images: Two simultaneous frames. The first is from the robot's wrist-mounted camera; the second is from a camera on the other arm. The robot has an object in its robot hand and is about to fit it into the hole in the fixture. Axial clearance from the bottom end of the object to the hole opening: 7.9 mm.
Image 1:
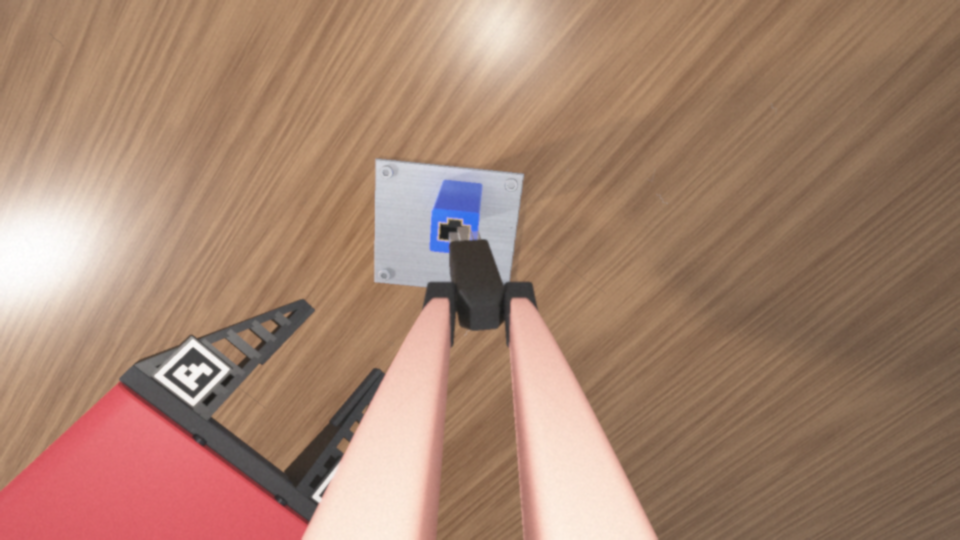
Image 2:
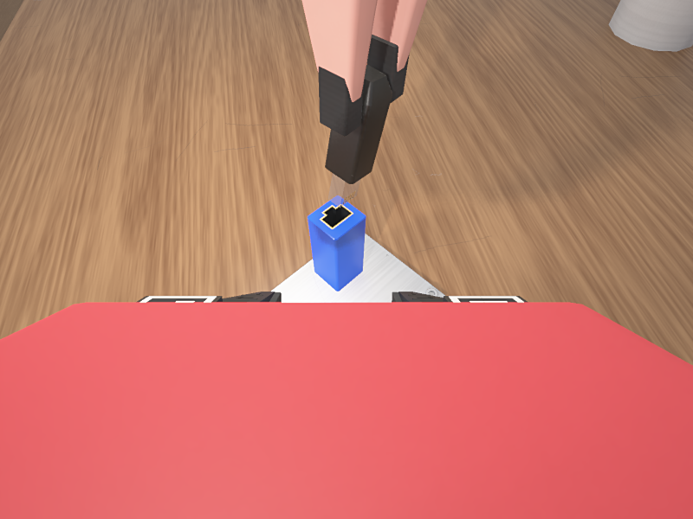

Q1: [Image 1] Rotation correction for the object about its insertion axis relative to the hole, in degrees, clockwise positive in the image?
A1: +5

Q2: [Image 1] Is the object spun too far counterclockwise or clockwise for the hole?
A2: Counterclockwise

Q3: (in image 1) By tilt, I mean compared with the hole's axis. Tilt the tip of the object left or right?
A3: Right

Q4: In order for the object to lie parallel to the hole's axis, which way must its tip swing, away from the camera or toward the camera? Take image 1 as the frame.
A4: away

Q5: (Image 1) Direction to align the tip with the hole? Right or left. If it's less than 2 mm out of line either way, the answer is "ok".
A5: left

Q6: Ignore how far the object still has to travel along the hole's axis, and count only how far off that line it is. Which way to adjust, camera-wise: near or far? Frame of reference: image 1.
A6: Far.

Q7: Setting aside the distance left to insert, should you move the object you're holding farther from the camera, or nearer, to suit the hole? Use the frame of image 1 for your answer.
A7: Farther
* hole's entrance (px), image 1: [454, 232]
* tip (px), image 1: [463, 239]
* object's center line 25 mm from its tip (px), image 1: [472, 270]
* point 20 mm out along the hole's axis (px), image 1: [449, 252]
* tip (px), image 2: [342, 197]
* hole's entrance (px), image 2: [336, 216]
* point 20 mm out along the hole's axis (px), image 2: [335, 183]
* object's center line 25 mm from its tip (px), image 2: [352, 148]
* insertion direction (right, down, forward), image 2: [0.00, 0.57, 0.82]
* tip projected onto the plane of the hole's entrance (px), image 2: [342, 210]
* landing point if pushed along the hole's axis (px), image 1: [465, 232]

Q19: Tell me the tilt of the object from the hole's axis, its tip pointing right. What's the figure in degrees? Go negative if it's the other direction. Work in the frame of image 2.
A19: -10
